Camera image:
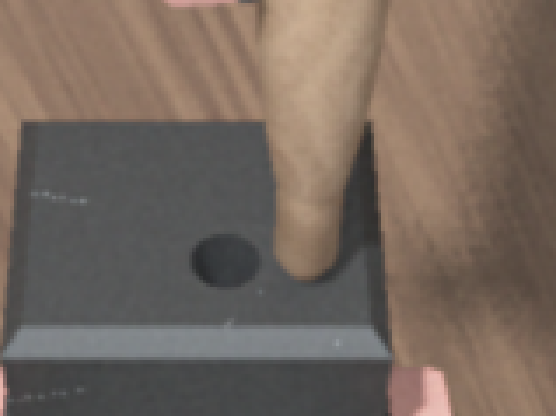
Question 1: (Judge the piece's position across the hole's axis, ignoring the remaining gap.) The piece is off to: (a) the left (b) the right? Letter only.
b
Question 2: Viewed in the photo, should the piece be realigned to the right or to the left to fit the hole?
Left
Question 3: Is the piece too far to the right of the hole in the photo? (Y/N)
Y
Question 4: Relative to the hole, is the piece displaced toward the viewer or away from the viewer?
Toward the viewer
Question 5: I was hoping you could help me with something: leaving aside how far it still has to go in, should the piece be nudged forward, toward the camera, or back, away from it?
back
